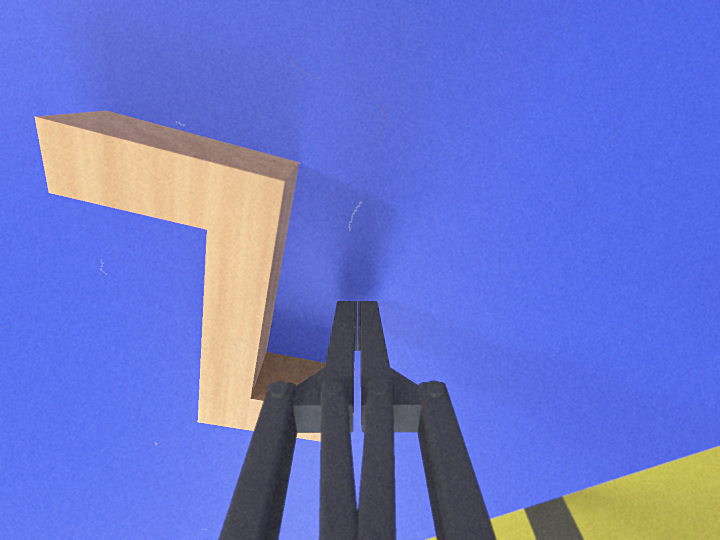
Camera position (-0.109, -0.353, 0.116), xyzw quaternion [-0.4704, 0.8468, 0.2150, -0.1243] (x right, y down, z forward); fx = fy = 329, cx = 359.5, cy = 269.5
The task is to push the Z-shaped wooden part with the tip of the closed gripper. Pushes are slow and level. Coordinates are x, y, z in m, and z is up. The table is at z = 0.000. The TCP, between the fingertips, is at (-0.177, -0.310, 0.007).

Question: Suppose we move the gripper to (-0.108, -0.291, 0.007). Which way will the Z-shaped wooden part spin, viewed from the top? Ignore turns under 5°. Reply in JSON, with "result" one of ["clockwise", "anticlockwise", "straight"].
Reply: {"result": "anticlockwise"}
